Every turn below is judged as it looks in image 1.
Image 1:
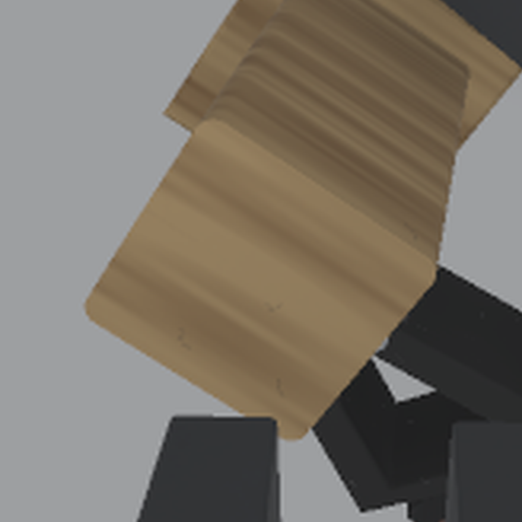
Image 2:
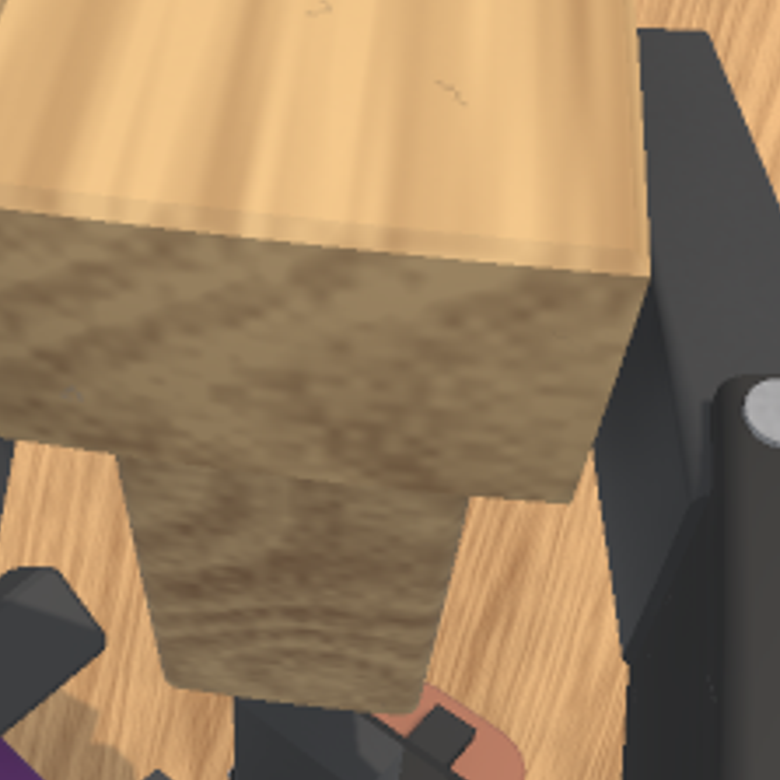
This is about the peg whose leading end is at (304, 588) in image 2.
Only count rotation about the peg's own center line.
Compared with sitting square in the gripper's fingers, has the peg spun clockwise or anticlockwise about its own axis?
anticlockwise

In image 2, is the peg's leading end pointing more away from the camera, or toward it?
away
